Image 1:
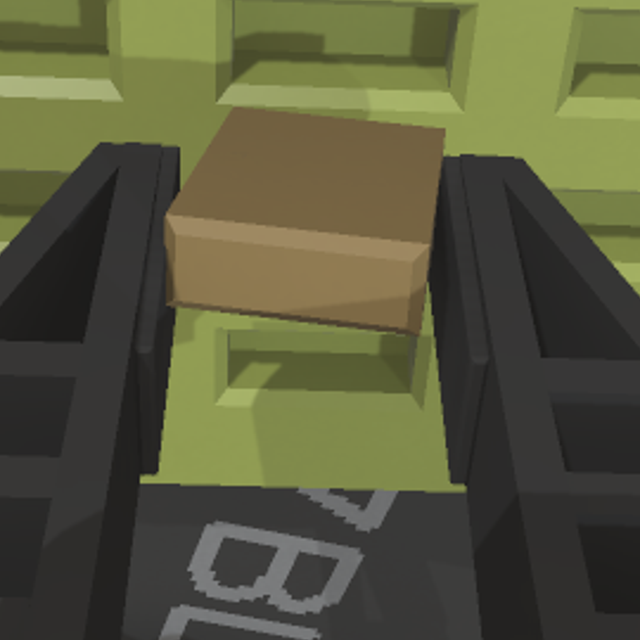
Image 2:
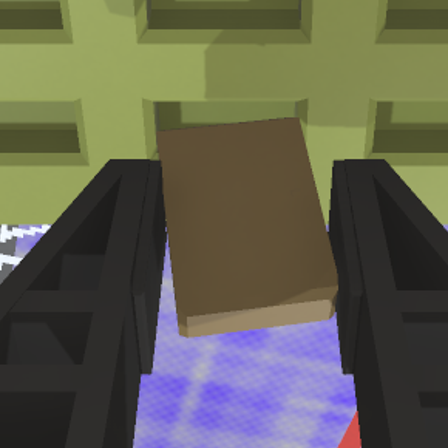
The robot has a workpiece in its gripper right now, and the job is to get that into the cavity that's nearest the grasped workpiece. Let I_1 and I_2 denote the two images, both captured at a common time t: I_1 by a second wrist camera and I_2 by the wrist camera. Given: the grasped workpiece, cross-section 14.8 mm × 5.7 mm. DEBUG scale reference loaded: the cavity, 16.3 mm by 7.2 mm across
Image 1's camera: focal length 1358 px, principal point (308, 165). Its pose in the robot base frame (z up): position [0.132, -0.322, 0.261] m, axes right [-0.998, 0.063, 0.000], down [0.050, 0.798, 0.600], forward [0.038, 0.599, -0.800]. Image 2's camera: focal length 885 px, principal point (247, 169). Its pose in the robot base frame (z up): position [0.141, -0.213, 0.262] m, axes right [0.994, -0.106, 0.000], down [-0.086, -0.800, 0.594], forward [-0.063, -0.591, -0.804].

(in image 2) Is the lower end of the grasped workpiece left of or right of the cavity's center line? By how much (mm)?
Right, 0.2 mm
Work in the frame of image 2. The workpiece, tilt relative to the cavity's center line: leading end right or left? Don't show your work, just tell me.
Left
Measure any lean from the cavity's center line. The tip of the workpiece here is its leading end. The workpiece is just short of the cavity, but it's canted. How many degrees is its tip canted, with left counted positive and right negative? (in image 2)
+9°
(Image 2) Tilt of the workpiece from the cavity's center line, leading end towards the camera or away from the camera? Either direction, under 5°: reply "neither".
Towards
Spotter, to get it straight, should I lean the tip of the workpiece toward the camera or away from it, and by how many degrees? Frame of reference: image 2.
Away from the camera, 16°
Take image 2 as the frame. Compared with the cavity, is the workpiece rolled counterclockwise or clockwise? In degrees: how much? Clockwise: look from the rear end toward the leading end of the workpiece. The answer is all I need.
0°
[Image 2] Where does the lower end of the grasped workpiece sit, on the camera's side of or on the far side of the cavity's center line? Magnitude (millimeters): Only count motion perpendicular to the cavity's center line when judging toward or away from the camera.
Camera's side, 4.0 mm
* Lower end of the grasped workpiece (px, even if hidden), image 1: (337, 151)
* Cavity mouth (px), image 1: (343, 55)
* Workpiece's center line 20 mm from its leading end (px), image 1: (295, 269)
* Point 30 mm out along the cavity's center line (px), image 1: (354, 349)
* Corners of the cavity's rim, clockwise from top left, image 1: (231, 8), (461, 16), (450, 100), (230, 92)
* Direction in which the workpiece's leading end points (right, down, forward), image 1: [0.14, -0.34, 0.93]
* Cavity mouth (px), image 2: (225, 132)
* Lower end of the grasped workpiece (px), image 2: (227, 136)
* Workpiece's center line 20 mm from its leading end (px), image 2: (256, 302)
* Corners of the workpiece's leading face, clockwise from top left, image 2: (163, 130), (289, 117), (287, 141), (165, 154)
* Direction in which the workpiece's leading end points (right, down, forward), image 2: [-0.15, -0.79, 0.60]
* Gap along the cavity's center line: 6.4 mm
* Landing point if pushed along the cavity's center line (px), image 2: (228, 103)
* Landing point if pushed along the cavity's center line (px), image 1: (335, 100)
